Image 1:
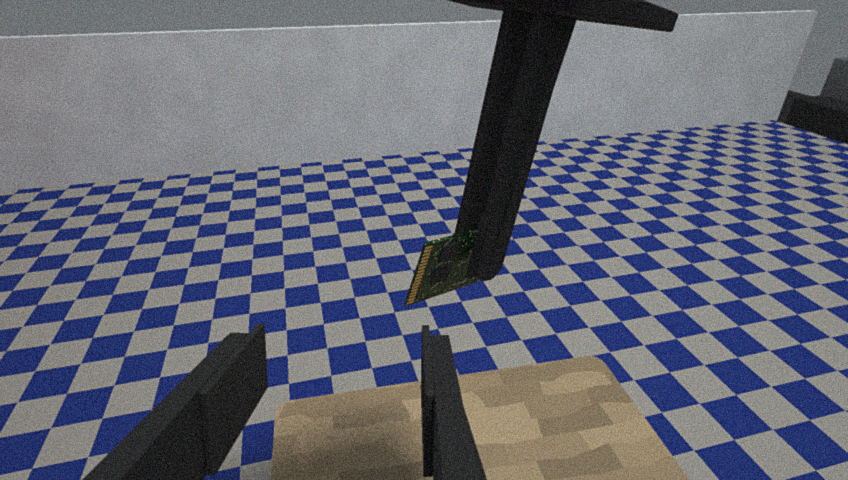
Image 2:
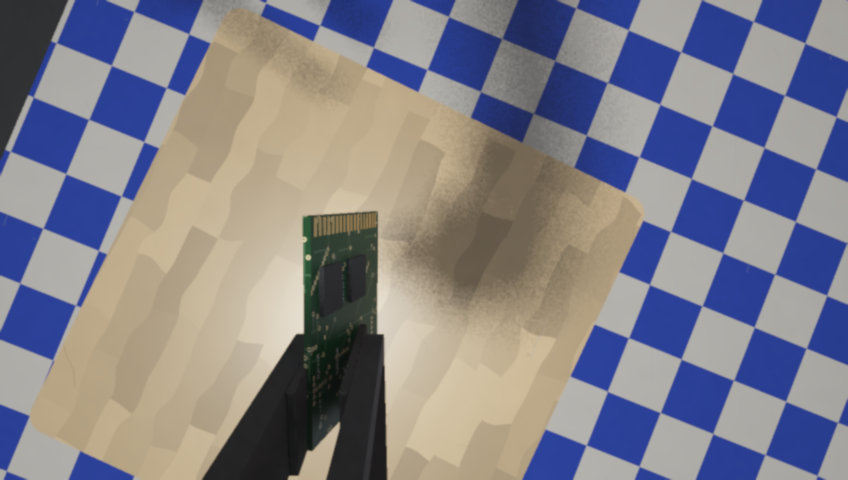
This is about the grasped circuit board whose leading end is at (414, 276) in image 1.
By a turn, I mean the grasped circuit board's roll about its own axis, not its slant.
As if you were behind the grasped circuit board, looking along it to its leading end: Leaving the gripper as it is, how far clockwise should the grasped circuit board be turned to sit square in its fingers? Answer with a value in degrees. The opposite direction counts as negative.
15
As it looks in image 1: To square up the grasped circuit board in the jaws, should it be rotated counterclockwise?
Yes
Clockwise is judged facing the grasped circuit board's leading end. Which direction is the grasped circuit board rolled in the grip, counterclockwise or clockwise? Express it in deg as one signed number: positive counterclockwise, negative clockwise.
-15
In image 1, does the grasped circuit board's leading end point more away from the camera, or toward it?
Toward
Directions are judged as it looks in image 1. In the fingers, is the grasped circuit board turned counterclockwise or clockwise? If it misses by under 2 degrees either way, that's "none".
Clockwise
